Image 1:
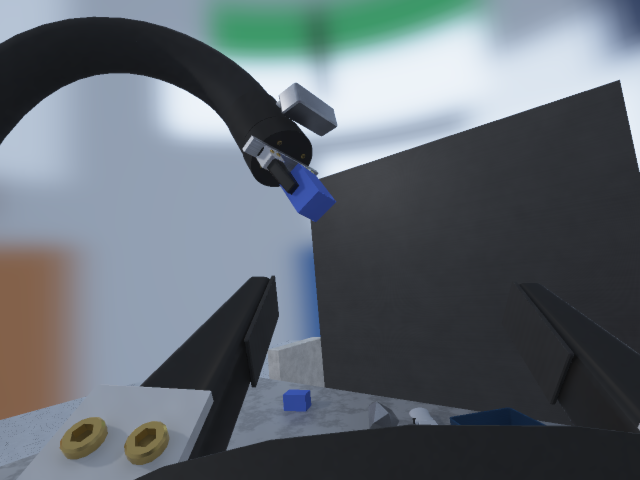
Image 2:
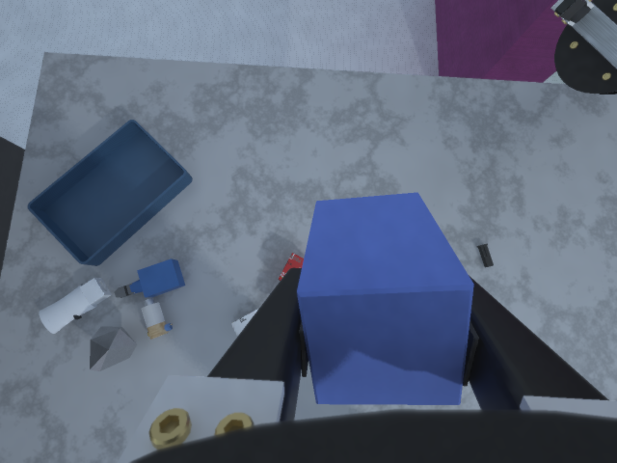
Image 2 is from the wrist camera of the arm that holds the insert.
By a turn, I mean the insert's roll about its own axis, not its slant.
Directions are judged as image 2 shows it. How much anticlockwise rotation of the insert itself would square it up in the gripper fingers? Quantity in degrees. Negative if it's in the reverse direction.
-5.4
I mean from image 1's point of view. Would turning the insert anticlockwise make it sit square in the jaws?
Yes
